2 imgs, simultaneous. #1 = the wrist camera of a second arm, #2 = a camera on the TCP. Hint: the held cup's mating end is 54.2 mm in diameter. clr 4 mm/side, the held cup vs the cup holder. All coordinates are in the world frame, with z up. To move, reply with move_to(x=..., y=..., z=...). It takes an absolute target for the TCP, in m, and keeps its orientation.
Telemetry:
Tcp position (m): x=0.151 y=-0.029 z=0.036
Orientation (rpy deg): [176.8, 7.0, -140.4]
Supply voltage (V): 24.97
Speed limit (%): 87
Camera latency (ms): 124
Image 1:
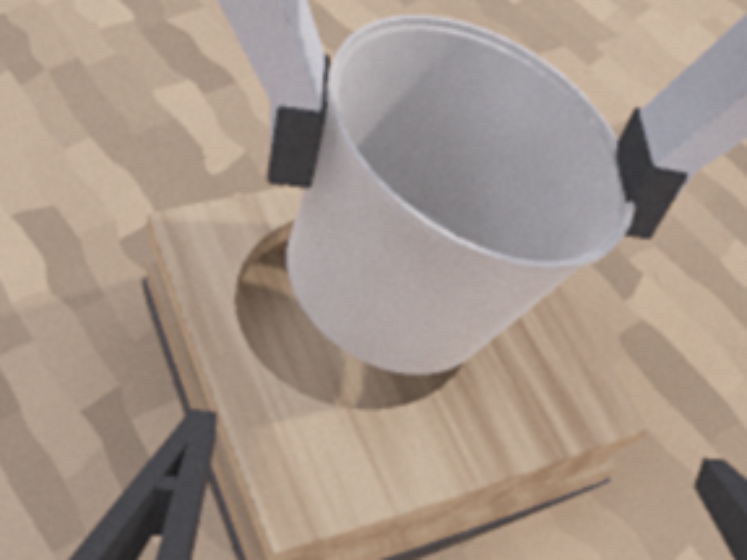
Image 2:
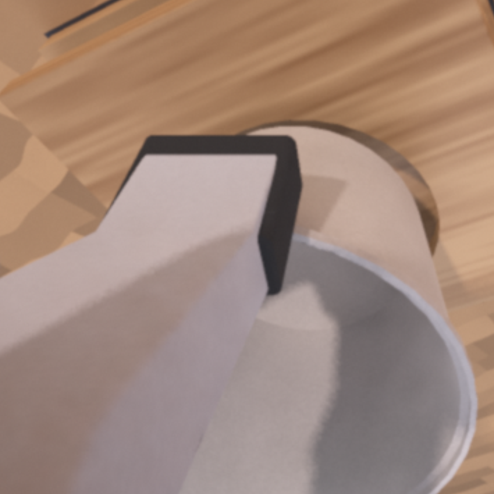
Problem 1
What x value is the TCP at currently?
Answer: 0.151
